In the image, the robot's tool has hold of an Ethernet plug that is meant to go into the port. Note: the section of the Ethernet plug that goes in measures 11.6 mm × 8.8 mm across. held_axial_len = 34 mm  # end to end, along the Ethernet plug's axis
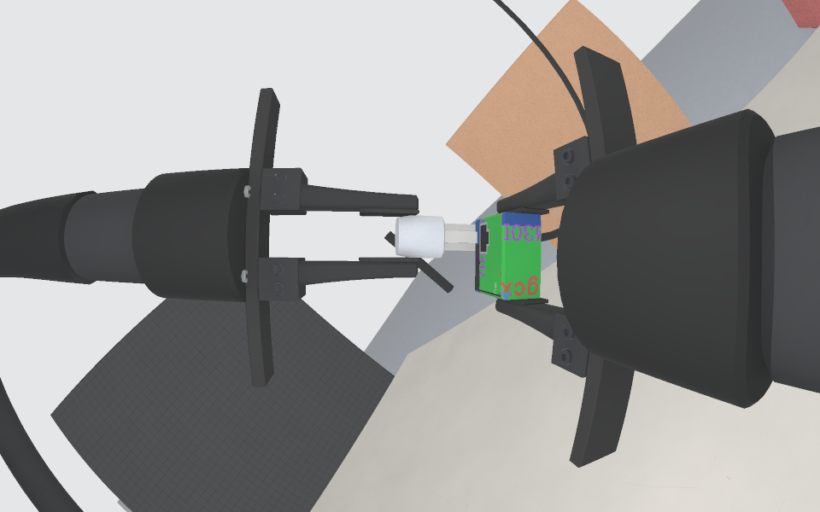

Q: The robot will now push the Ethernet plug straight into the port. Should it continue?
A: Yes. It's lined up and straight, so push it straight in.
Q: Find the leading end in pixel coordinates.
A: x=473, y=238
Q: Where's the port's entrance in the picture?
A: x=483, y=238
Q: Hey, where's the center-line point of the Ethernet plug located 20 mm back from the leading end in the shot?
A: x=429, y=236
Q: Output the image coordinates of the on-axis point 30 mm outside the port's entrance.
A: x=418, y=236
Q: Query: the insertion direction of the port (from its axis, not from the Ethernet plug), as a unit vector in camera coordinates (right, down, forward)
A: [0.99, 0.01, 0.17]
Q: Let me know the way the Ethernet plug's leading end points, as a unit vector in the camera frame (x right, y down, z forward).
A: [0.99, 0.01, 0.17]
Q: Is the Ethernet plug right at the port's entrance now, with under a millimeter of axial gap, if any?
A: no
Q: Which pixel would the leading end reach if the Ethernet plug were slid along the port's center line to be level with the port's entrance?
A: x=483, y=238
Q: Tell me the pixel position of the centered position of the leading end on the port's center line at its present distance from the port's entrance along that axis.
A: x=473, y=238
